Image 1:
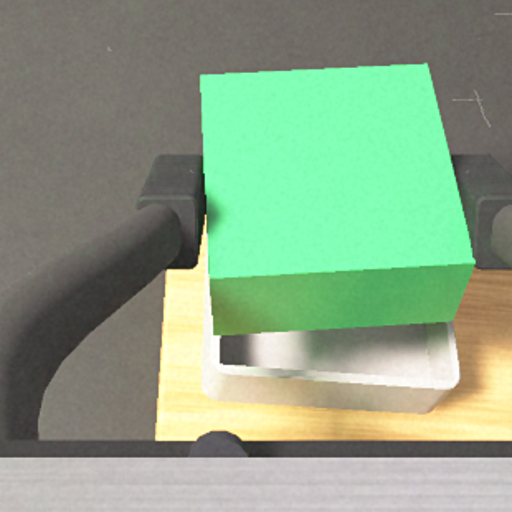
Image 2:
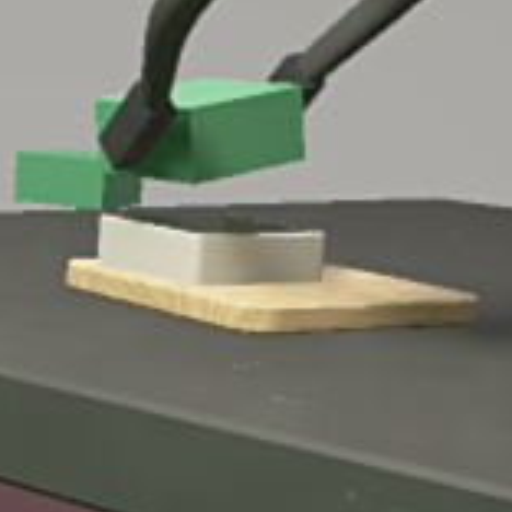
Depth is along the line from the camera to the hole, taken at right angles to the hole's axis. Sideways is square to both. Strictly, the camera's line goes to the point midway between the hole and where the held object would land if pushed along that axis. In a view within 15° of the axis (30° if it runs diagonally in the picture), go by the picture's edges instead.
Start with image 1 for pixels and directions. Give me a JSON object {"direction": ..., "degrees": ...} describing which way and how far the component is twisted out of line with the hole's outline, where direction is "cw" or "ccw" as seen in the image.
{"direction": "ccw", "degrees": 4}
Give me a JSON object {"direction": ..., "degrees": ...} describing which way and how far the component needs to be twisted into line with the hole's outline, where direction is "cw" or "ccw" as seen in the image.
{"direction": "cw", "degrees": 4}
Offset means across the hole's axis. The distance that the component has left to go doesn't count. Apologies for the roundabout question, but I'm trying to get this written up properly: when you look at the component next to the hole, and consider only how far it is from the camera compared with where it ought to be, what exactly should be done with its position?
Move it farther from the camera
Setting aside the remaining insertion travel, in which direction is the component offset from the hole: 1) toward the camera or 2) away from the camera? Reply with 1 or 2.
1
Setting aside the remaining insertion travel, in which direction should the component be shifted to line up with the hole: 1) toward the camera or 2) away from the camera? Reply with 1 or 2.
2
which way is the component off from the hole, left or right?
left
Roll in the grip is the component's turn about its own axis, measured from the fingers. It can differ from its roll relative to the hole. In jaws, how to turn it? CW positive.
+4°
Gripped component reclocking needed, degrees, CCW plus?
-4°
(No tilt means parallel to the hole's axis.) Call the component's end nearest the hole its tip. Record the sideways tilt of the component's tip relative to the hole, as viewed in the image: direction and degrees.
Right, 9°
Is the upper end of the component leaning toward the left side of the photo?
Yes
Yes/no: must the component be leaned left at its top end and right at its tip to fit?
no
